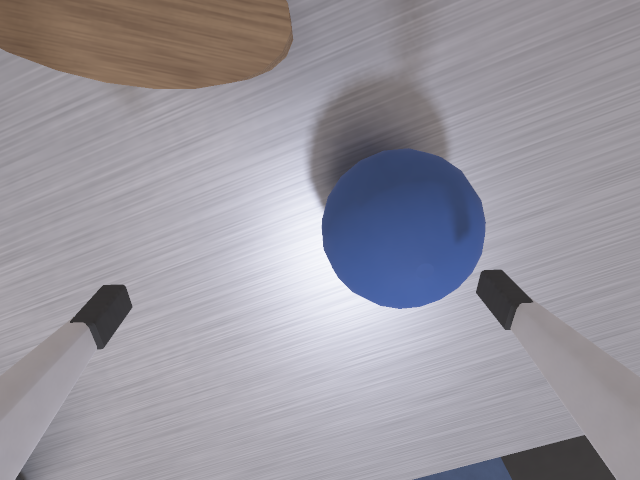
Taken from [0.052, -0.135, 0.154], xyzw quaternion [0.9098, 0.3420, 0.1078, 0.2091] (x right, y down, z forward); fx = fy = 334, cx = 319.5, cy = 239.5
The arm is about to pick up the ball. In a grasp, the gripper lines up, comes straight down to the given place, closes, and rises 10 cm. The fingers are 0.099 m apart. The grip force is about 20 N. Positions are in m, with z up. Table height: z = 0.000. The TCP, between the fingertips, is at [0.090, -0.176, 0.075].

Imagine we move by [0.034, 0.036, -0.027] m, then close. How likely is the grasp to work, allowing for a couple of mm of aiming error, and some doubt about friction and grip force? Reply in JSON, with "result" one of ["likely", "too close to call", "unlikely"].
{"result": "too close to call"}
